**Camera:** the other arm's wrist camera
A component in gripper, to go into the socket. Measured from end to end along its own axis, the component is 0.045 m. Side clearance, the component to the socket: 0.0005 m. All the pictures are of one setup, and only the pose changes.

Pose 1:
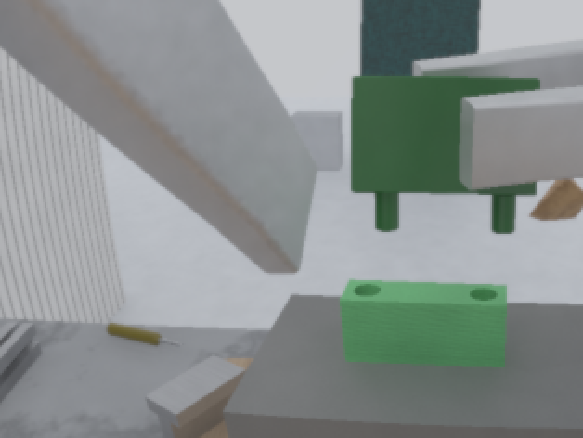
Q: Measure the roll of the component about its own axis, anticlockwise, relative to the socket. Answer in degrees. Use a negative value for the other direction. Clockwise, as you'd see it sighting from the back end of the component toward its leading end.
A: -0.6

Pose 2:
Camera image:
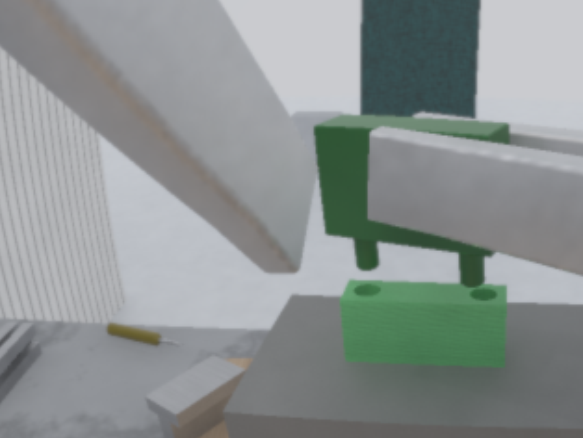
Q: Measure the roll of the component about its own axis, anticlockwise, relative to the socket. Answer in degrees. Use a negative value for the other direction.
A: -20.6
